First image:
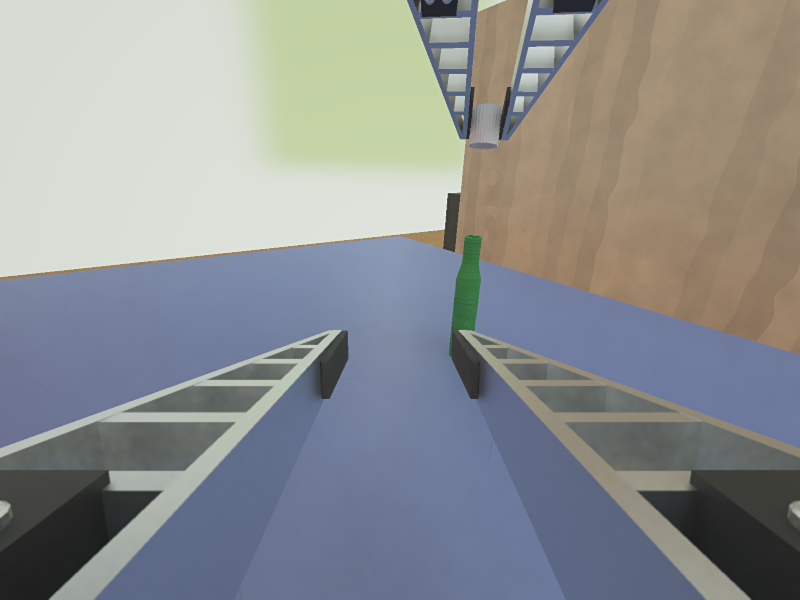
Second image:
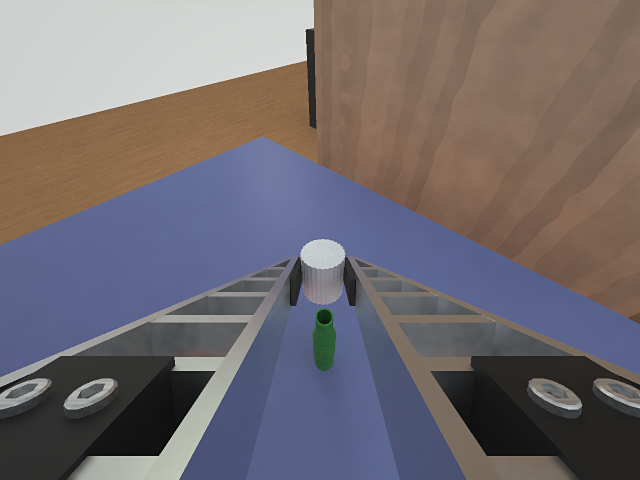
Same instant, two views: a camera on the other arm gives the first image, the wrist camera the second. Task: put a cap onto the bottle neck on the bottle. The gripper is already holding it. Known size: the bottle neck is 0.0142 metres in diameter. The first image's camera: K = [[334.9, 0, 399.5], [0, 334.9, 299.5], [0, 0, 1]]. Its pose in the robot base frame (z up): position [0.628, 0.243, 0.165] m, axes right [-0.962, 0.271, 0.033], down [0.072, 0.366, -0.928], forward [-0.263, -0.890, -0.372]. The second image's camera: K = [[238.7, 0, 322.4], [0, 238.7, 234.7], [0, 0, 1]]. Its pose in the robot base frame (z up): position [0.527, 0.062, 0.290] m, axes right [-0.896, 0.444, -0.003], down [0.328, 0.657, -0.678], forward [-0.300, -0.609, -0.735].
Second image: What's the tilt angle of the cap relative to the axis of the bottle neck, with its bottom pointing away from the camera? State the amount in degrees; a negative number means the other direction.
-9.6
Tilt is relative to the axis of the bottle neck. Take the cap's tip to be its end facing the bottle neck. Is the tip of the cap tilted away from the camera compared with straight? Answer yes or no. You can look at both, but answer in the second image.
no
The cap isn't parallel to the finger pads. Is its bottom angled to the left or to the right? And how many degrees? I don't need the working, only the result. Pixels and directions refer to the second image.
0.0°
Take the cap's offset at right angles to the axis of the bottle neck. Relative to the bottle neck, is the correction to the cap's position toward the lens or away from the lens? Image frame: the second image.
Away from the lens
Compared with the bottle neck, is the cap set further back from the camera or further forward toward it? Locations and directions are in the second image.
Further forward
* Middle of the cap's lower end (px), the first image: x=483, y=146
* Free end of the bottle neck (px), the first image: x=473, y=236
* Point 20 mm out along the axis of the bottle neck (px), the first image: x=476, y=211
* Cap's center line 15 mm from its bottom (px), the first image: x=485, y=123
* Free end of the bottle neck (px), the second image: x=324, y=316
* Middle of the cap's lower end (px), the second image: x=322, y=288
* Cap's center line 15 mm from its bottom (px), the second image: x=322, y=267
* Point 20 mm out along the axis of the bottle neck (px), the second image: x=324, y=304
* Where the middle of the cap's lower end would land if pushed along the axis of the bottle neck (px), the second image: x=323, y=336
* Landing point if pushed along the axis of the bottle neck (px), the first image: x=472, y=239
